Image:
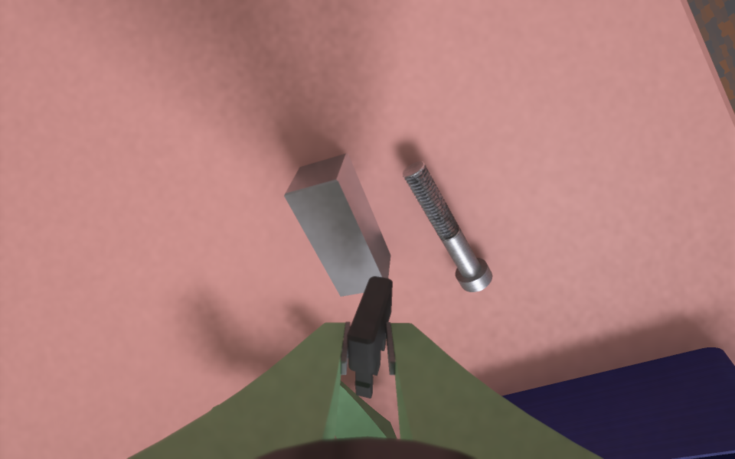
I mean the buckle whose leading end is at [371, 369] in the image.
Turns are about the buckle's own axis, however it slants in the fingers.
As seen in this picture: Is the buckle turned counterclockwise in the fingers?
No

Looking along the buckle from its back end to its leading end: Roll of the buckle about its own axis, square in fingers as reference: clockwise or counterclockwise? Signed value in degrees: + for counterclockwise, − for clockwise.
-15
